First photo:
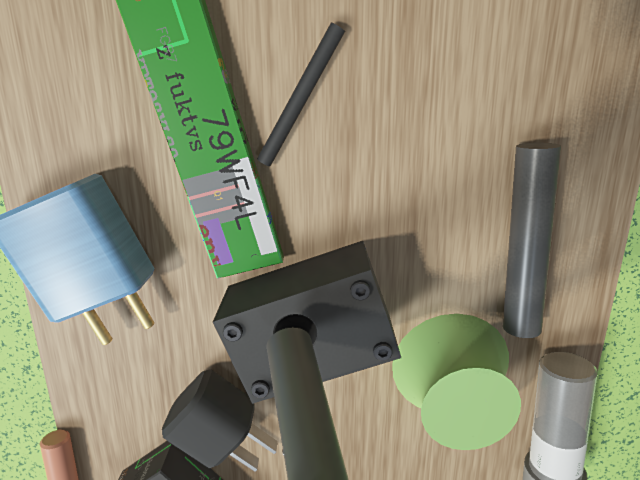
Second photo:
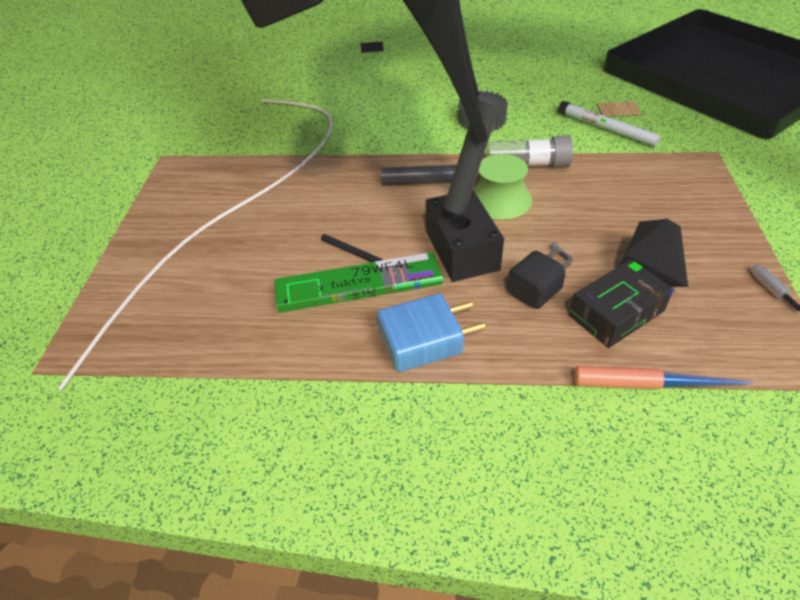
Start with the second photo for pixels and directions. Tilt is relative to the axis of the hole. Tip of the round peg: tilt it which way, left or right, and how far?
15° to the right

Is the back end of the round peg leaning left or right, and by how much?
Right, 15°

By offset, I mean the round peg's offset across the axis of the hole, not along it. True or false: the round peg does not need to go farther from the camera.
False

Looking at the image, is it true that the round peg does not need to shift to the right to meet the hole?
No

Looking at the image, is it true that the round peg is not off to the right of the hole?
Yes

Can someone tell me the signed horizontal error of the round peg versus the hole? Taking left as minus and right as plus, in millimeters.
-3.7 mm

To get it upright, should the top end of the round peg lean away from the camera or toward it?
toward
